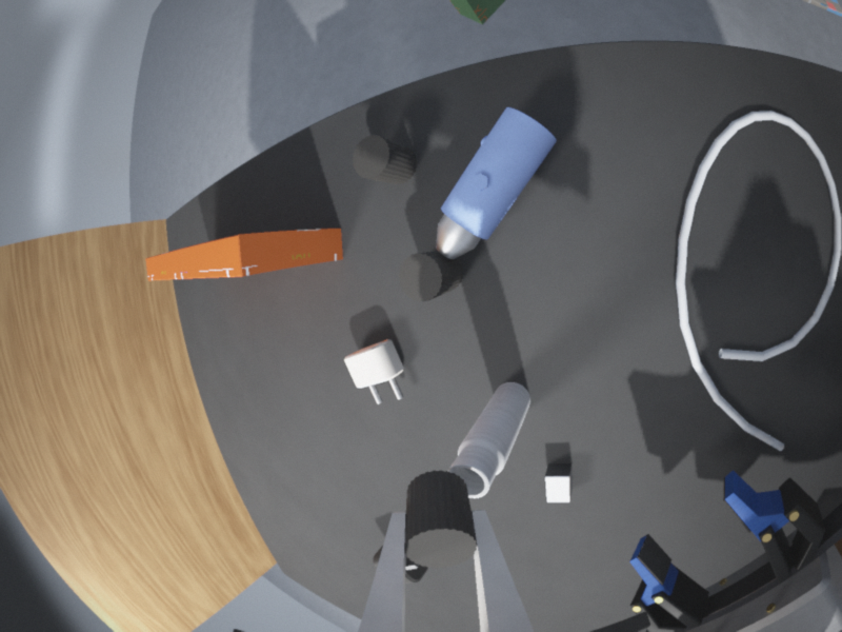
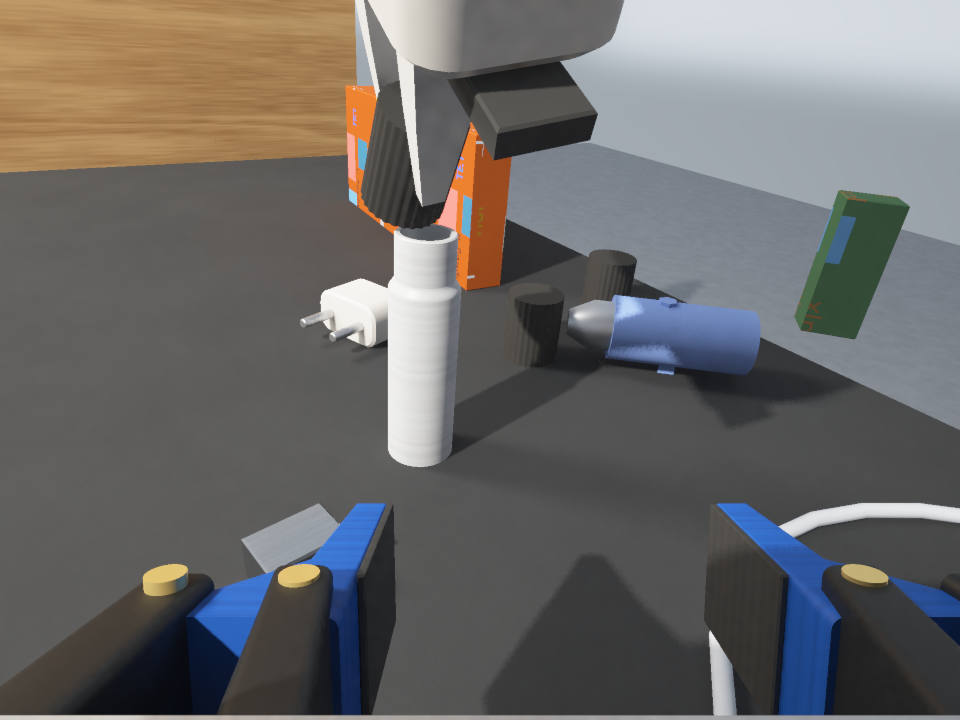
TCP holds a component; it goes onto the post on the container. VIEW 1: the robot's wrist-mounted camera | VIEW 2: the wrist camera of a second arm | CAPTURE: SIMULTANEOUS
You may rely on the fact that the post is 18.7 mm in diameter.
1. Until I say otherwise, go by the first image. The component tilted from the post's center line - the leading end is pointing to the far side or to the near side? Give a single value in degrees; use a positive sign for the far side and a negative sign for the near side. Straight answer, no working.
11
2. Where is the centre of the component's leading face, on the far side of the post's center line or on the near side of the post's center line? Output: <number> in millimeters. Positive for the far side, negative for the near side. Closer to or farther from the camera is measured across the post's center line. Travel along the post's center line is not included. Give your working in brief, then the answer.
The first image: leading end at [437, 492], post at [467, 482]
The second image: leading end at [402, 199], post at [426, 232]
Let g be the gap along the axis, d the offset away from the first image's camera, and s the offset to the right in the first image
s ≈ -8.2 mm
In the first image it looks 9.6 mm out along the axis: 0.72 g + 0.69 d + 0.03 s = 9.6
In the second image it looks -7.2 mm across the axis (right is positive): -1.0 d + 0.06 s = -7.2
Solving: g = 7.2 mm, d = 6.7 mm
So: 6.7
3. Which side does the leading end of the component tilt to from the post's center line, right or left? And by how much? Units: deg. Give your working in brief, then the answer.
Leading end at [437, 492]
30 mm back along its center line: [440, 549]
If it were straight, that would be at [399, 543]
The difference has a component of 37.3 px right
At about 2.87 px/mm, that's 37.3 / 2.87 = 13.0 mm
Its back end leans asin(13.0 / 30) = 26° that way, so its leading end points left
So: Left, 26°
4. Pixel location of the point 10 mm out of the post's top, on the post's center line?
[457, 497]
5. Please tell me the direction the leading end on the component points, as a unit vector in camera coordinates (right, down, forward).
[0.00, -0.24, 0.97]
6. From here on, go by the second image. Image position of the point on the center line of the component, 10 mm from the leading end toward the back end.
[409, 172]
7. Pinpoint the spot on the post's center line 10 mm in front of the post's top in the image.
[427, 197]
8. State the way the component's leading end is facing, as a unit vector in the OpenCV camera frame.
[-0.29, 0.55, 0.78]
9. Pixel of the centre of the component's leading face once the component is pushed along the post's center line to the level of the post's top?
[402, 223]
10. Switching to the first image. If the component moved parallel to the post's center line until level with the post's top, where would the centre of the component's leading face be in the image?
[444, 481]
